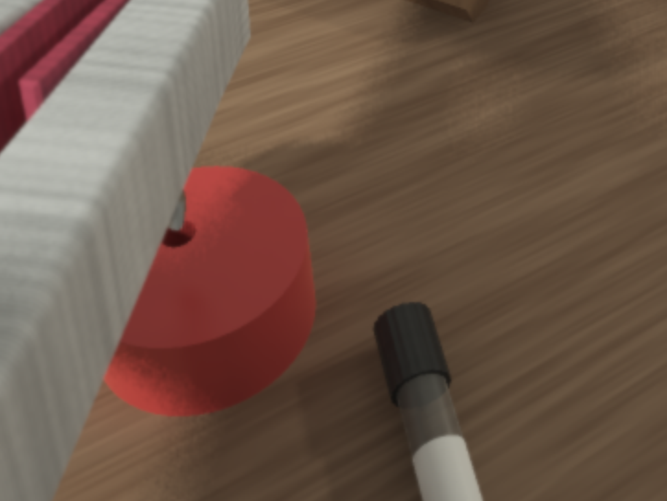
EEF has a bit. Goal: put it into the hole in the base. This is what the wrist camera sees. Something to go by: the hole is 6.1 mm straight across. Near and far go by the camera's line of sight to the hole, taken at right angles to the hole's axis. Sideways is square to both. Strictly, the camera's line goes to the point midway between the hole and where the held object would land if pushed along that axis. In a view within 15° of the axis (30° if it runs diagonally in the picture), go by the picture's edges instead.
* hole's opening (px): (177, 233)
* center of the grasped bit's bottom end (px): (171, 221)

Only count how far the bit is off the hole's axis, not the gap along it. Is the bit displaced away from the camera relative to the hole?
No

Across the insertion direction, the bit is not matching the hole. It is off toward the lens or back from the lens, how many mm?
Toward the lens, 6.4 mm.
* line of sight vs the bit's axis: 50 degrees
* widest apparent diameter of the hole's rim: 38 px
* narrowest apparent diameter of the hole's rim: 26 px
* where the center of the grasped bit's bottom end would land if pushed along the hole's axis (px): (181, 261)

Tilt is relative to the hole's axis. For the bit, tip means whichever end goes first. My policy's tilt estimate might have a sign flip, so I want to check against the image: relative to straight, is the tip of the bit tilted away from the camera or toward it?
The tip is tilted toward the camera.

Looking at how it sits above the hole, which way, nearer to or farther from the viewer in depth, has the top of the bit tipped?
Away from the viewer
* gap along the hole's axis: 10.4 mm
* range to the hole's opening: 19.0 cm
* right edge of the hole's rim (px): (195, 227)
